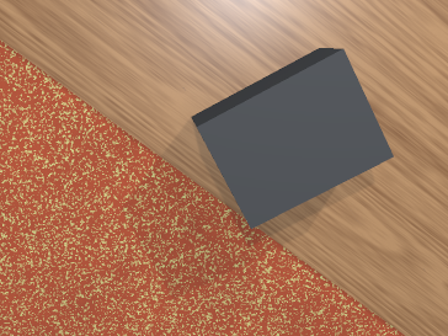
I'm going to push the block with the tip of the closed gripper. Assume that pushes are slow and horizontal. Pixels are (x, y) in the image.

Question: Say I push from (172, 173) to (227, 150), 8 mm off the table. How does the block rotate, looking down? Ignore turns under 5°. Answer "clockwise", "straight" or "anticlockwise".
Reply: straight
